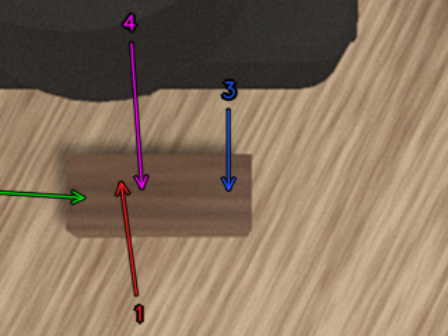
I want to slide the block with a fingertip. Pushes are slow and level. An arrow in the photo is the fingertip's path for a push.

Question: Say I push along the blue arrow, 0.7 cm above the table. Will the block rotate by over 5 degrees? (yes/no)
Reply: yes
